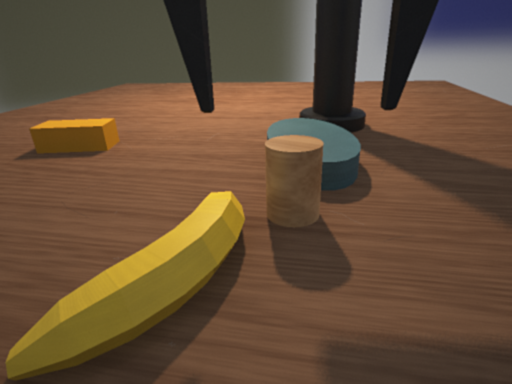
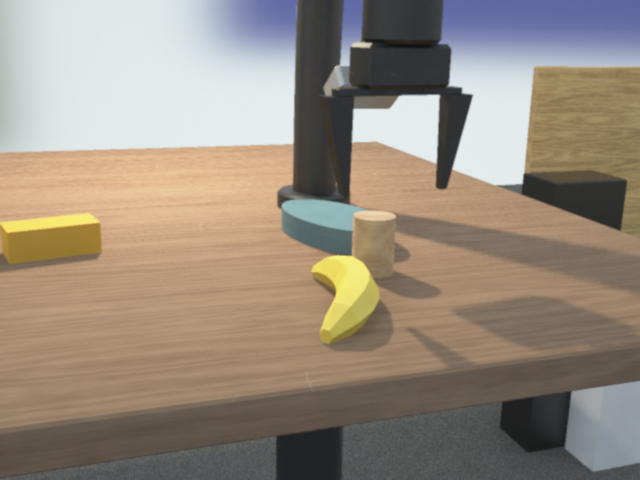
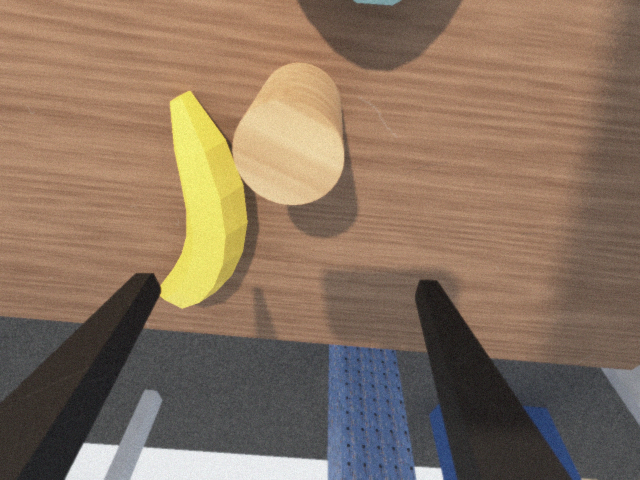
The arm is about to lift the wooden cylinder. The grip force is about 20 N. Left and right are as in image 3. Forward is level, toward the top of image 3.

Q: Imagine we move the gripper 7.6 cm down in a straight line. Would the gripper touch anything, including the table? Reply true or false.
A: true
